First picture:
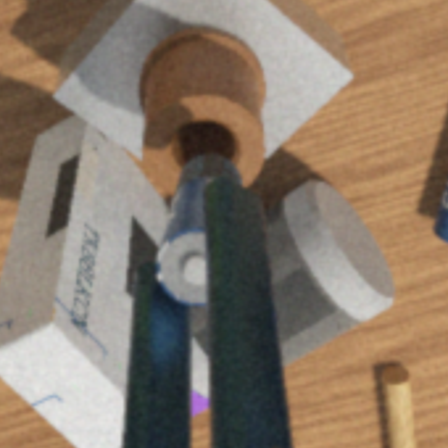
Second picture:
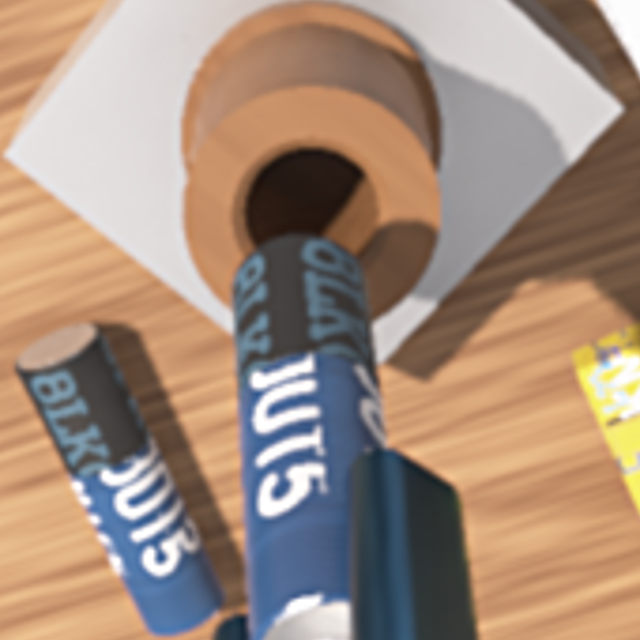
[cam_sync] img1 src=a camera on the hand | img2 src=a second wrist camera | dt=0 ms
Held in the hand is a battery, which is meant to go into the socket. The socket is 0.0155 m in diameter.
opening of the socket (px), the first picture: (203, 151)
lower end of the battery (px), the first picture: (210, 184)
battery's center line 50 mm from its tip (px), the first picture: (198, 268)
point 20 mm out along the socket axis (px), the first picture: (204, 199)
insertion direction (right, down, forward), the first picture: [0.00, -0.63, 0.78]
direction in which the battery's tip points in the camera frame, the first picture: [0.07, -0.36, 0.93]
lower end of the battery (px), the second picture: (299, 287)
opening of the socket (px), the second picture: (311, 217)
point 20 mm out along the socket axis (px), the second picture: (311, 282)
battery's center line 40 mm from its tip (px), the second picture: (325, 568)
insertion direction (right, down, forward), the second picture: [0.00, -0.53, 0.85]
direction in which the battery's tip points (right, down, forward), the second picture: [-0.06, -0.76, 0.65]
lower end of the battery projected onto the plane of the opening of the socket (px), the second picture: (300, 232)
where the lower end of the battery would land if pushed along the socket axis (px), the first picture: (209, 144)
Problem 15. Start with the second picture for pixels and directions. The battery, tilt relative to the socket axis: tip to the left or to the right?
left
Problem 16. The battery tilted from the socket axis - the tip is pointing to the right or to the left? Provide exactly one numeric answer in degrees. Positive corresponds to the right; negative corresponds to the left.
-4
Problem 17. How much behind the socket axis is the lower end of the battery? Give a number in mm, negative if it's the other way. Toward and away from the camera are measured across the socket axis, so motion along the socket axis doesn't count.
1.8
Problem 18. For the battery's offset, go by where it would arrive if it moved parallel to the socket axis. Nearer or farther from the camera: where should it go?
nearer
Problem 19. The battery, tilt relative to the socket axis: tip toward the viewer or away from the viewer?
toward
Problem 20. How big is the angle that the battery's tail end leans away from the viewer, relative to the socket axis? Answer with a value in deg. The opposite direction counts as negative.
17
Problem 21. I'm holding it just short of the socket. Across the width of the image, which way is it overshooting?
To the left.
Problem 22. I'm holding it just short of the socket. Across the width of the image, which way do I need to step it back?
To the right.
